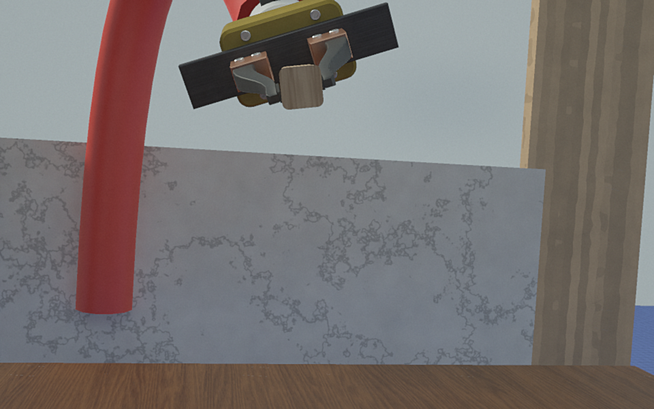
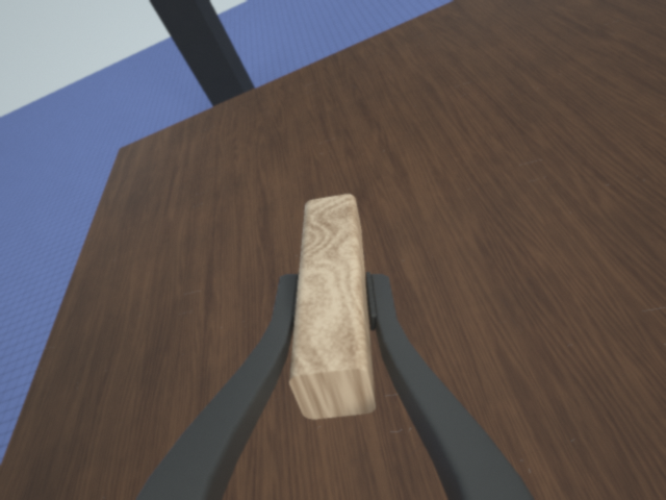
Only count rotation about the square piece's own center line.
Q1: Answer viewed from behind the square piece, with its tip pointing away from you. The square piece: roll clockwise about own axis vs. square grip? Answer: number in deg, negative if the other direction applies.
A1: -11
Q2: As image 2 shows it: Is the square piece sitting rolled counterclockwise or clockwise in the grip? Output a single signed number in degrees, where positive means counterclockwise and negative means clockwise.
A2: 11
